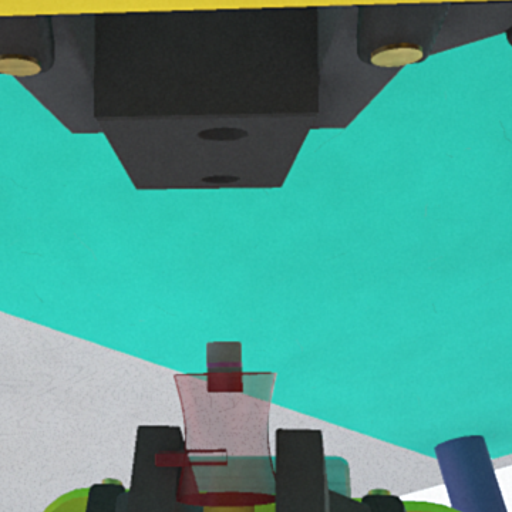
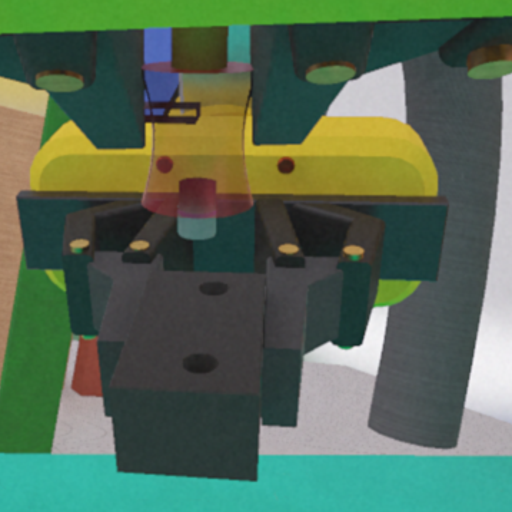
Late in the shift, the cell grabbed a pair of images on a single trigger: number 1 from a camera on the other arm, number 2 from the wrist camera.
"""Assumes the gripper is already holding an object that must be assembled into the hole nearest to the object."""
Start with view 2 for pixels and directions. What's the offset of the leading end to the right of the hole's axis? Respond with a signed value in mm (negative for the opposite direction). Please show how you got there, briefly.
Leading end at (197,233), hole at (200,363)
Gap along the axis ≈ 26.5 mm
Pushed straight in, it lands at (200,373)
Its miss has a component of 0.1 px to the right
Scale that way ≈ 5.71 px/mm
Offset = 0.1 / 5.71 = 0.0 mm
=> 0.0
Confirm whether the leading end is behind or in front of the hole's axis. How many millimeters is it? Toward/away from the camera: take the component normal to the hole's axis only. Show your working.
View 2: leading end at (197,233), hole at (200,363)
View 1: leading end at (223,342), hole at (220,179)
Let g be the gap along the axis, d the offset away from view 2's camera, and s the offset to the right in view 2
s ≈ 0.0 mm
In view 2 it looks 20.0 mm out along the axis: 0.82 g + 0.57 d = 20.0
In view 1 it looks 26.6 mm out along the axis: 0.98 g - 0.2 d - 0.02 s = 26.6
Solving: g = 26.5 mm, d = -3.1 mm
=> 3.1 mm in front
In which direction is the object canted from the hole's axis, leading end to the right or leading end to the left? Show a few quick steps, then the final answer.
Leading end at (197,233)
20 mm back along its center line: (198,102)
If it were straight, that would be at (193,105)
The difference has a component of 5.0 px to the right
At about 6.96 px/mm, that's 5.0 / 6.96 = 0.7 mm
Its rear end leans asin(0.7 / 20) = 2° that way, so its leading end points to the left
=> left
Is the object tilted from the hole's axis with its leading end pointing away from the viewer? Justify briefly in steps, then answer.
If it were straight, the object would be seen about 66° from end-on
It's seen about 71° from end-on
Its rear end leans 71 - 66 = 5° away from the viewer, so its leading end points toward the viewer
=> no
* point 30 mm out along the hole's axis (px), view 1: (221,364)
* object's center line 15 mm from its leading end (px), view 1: (226,435)
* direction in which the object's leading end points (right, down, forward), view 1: [-0.02, -0.99, 0.16]
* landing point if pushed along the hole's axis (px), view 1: (222,183)
